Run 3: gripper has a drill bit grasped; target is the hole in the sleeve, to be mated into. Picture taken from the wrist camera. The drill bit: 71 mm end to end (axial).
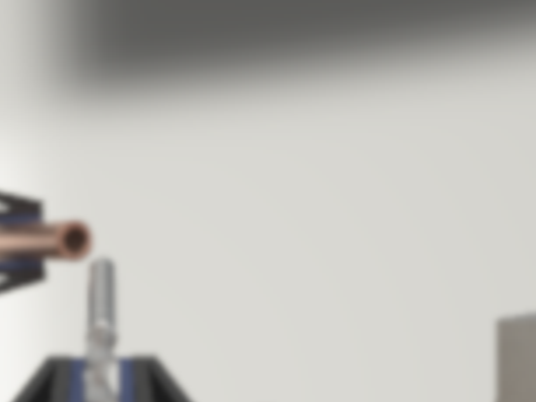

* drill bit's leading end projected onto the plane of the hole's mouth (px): [76, 268]
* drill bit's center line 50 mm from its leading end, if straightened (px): [264, 275]
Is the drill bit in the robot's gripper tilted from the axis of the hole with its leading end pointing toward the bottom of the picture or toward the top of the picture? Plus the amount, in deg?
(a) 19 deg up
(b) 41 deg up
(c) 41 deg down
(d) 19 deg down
a
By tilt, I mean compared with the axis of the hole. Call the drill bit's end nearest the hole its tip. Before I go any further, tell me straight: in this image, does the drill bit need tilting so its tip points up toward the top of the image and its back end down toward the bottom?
No
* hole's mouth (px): [75, 240]
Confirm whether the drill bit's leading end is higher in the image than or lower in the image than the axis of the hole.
lower
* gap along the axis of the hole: 11.9 mm
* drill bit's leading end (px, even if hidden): [102, 269]
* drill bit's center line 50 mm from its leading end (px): [101, 394]
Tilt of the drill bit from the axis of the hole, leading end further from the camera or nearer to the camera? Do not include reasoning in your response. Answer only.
further
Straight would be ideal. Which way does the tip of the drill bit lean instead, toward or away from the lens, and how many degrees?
Away from the lens, 26°
